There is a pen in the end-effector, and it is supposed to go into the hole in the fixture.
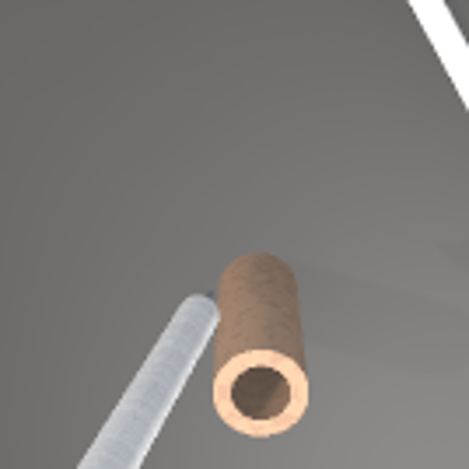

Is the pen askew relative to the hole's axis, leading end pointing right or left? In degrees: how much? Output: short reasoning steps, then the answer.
Leading end at (212, 291)
50 mm back along its center line: (146, 404)
If it were straight, that would be at (205, 407)
The difference has a component of 59.4 px left
At about 6.57 px/mm, that's 59.4 / 6.57 = 9.0 mm
Its tail end leans asin(9.0 / 50) = 10° that way, so its leading end points right
Final answer: right, 10°

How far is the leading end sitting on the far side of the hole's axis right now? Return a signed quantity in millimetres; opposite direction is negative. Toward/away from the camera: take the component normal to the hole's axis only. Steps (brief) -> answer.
Leading end at (212, 291), hole at (261, 393)
Gap along the axis ≈ 10.7 mm
Pushed straight in, it lands at (213, 272)
Its miss has a component of 121.0 px towards the camera
Scale that way ≈ 4.62 px/mm
Offset = 121.0 / 4.62 = 26.2 mm
Final answer: -26.2

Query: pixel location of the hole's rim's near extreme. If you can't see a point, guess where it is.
(261, 366)

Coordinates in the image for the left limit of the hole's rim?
(230, 393)

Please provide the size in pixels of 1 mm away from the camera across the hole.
4.4

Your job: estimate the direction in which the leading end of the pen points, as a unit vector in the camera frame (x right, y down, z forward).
[0.18, -0.24, 0.95]

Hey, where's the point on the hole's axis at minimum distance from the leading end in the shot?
(261, 416)
